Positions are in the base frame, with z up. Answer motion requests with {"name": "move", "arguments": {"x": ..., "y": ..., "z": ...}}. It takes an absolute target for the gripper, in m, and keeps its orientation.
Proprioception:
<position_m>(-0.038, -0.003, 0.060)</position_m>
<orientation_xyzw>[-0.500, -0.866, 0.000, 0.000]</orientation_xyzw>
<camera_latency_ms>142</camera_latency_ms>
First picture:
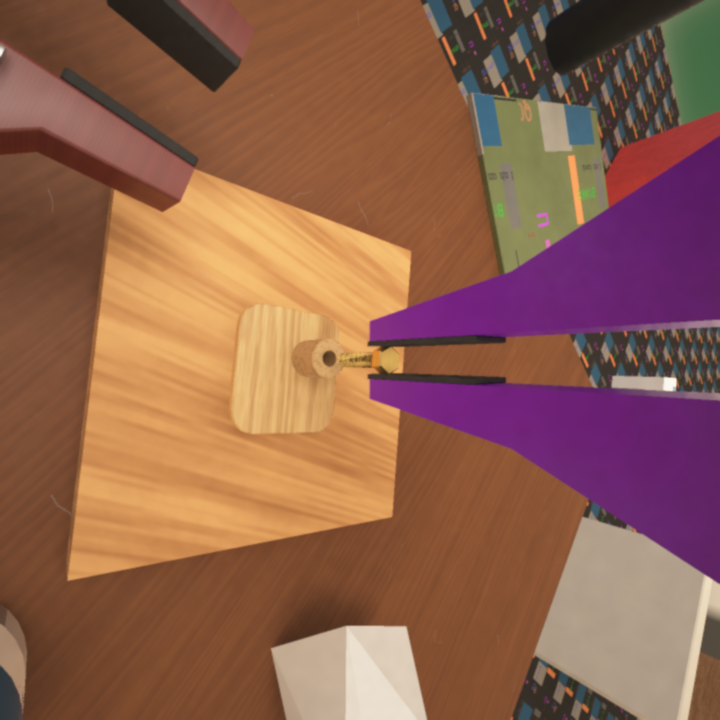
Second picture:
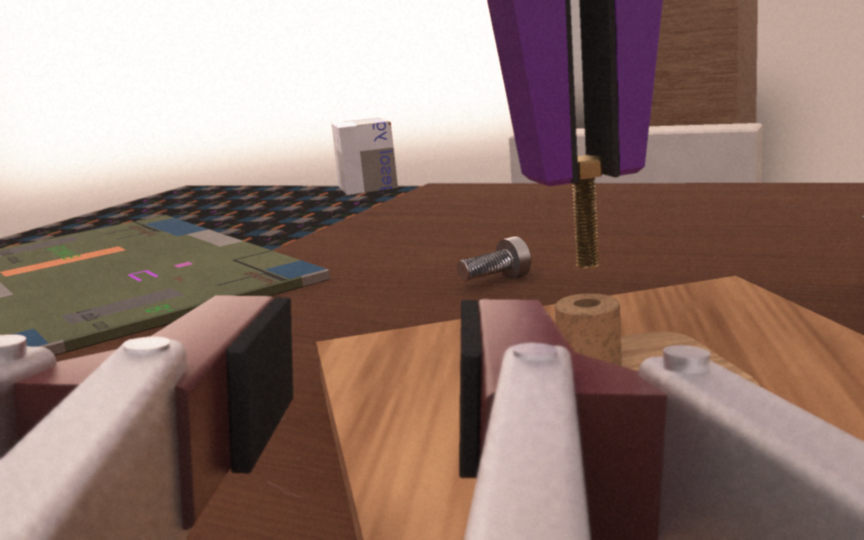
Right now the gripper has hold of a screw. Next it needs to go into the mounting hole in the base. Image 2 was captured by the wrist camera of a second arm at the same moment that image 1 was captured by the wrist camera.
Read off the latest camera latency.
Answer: 142 ms

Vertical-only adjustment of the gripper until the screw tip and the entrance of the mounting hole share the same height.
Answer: {"name": "move", "arguments": {"x": -0.038, "y": -0.003, "z": 0.052}}

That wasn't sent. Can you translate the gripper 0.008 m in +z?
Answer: {"name": "move", "arguments": {"x": -0.038, "y": -0.003, "z": 0.068}}
